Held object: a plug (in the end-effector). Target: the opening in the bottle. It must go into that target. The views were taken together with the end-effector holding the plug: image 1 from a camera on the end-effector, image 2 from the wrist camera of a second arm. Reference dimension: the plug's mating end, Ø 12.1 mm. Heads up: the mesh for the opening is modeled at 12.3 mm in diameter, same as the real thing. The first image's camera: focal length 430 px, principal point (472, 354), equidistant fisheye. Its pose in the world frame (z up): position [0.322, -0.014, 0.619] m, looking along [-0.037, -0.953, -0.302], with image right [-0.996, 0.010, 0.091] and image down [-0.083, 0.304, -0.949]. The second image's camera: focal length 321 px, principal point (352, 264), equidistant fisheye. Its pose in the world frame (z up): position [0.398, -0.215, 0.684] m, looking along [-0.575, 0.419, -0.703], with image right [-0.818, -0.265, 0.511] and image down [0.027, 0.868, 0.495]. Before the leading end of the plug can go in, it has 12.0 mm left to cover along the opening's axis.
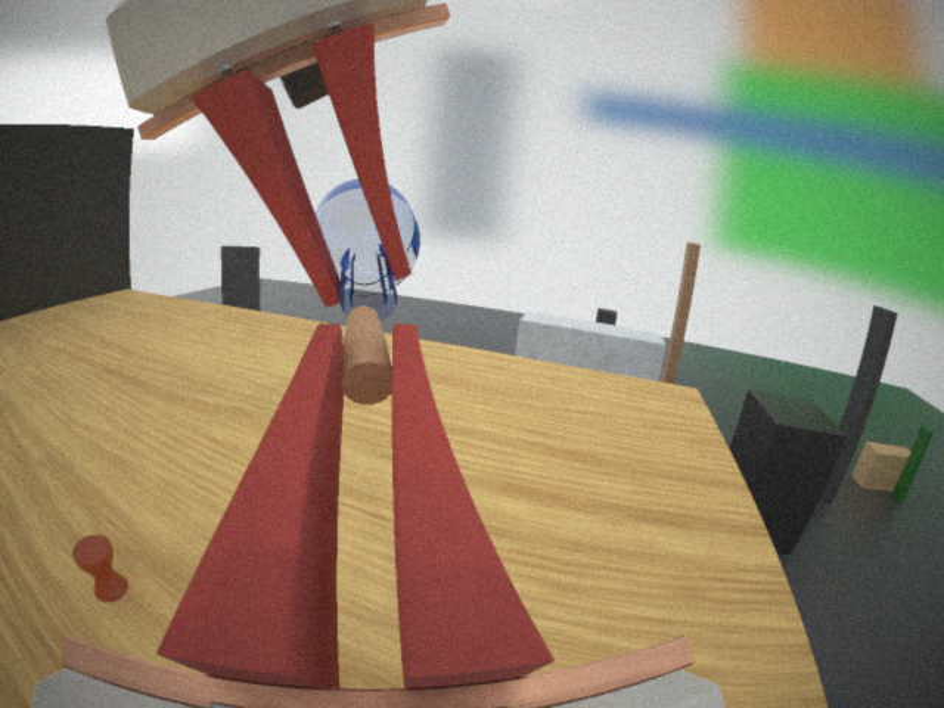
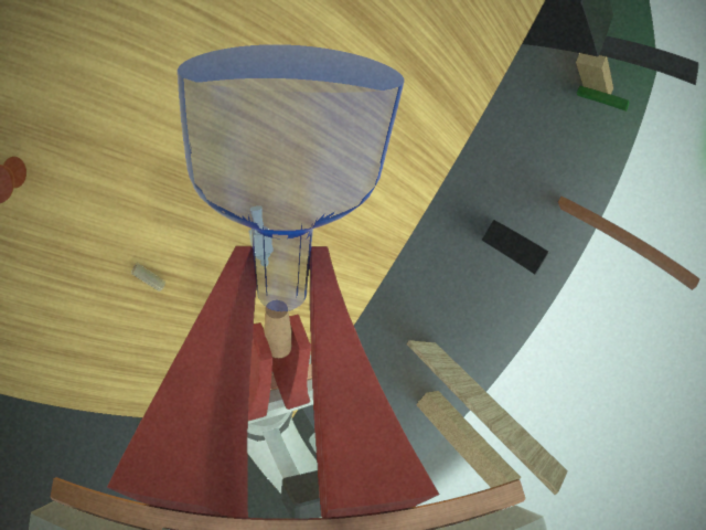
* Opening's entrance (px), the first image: (368, 299)
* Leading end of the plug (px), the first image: (363, 319)
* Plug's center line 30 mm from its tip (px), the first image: (367, 379)
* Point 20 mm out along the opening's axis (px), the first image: (371, 330)
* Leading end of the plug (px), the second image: (276, 309)
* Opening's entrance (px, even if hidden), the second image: (282, 291)
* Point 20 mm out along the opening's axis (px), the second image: (282, 320)
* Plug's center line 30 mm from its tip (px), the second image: (278, 344)
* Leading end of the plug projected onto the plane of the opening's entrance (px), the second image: (275, 291)
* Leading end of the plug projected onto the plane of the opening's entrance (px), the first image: (362, 302)
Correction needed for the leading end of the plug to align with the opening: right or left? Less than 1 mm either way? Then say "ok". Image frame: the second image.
Right
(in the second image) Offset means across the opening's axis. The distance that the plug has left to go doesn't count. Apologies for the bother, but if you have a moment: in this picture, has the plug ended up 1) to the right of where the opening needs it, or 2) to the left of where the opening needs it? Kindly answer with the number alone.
2
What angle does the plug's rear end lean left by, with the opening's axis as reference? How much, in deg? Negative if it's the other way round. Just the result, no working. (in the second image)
0.0
